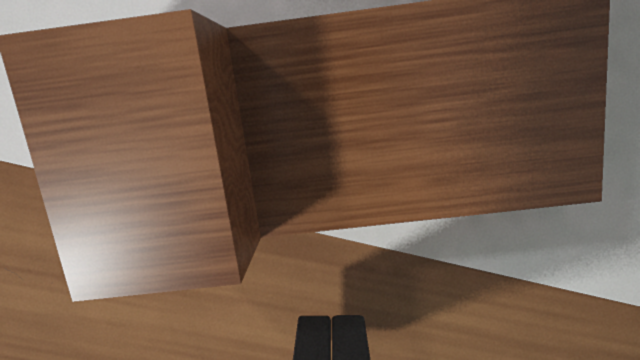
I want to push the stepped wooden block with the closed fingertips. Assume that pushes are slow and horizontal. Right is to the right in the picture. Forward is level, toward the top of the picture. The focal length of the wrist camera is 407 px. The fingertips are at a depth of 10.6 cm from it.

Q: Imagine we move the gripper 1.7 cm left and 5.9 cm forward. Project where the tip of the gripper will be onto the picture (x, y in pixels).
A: (258, 120)

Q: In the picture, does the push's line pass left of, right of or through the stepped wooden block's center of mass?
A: Left of it

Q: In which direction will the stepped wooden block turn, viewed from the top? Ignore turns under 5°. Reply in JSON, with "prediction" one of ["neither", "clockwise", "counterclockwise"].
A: {"prediction": "clockwise"}
